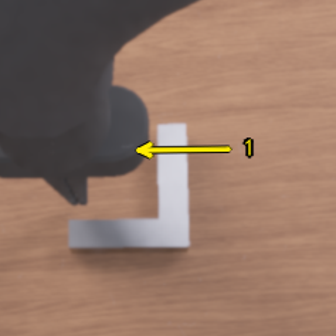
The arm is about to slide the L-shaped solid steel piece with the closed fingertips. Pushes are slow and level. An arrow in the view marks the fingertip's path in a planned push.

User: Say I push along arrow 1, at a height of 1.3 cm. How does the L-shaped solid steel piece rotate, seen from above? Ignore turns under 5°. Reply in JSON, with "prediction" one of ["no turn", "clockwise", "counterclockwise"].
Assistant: {"prediction": "counterclockwise"}
